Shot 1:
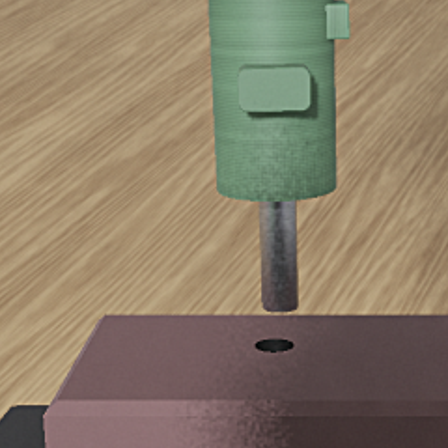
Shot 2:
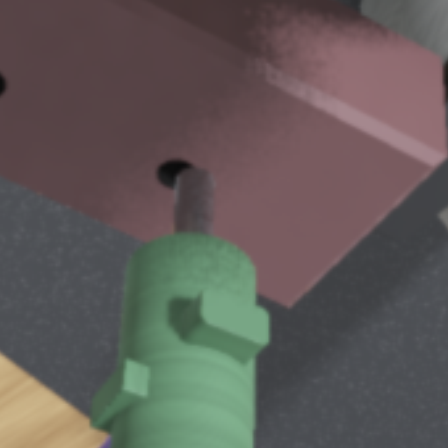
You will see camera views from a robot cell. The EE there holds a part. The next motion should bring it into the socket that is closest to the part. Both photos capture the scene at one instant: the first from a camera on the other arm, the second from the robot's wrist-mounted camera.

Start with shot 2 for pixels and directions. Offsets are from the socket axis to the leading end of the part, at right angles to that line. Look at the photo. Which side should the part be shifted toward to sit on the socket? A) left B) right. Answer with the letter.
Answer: A

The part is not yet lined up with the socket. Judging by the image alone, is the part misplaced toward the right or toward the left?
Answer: Toward the right

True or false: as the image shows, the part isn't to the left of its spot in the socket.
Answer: True

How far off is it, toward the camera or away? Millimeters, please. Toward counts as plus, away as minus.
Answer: +5.5 mm

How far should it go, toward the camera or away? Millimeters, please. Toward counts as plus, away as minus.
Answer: -5.5 mm
